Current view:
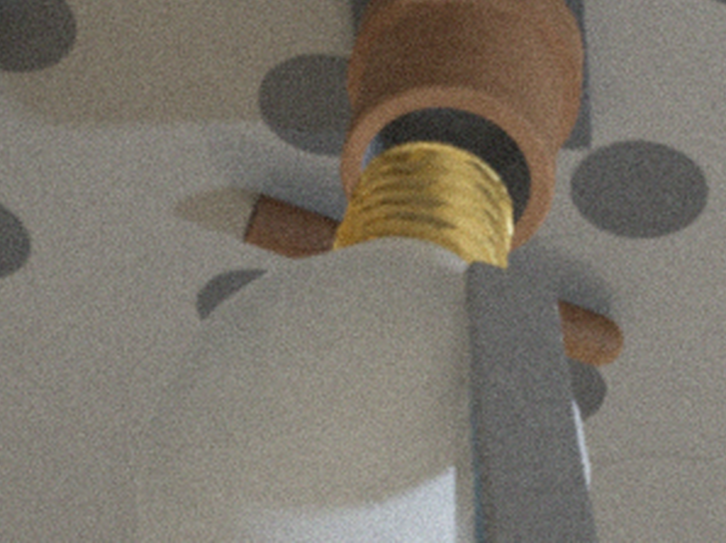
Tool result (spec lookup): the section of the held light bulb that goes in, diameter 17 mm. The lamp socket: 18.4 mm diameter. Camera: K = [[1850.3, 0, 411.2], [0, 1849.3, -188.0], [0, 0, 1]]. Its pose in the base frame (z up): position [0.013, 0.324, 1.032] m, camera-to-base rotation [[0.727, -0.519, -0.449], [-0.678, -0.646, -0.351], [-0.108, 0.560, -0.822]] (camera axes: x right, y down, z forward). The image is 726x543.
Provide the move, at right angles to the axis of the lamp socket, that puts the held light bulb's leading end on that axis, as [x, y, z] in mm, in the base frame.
[-2.2, -2.9, 0.6]
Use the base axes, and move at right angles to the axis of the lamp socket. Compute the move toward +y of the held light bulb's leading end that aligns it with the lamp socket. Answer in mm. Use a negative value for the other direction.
-3
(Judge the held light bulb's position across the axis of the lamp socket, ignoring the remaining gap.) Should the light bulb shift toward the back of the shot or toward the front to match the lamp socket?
Toward the back
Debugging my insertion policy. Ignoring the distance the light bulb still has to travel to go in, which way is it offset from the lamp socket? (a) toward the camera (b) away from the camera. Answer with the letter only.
a
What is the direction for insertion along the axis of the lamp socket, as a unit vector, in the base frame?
[-0.10, -0.14, -0.98]
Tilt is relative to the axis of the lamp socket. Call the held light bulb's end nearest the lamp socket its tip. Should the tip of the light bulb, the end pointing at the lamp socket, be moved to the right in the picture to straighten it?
No
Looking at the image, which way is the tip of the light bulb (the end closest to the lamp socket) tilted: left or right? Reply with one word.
right
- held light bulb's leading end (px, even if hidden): [432, 207]
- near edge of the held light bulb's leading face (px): [444, 145]
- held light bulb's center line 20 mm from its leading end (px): [400, 334]
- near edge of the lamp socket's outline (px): [459, 108]
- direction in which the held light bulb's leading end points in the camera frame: [0.16, -0.39, 0.91]
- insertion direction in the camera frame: [0.12, -0.41, 0.90]
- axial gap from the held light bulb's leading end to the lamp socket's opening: 10 mm
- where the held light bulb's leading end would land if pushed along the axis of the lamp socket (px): [443, 150]
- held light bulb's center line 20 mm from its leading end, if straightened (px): [407, 338]
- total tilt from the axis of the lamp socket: 2°
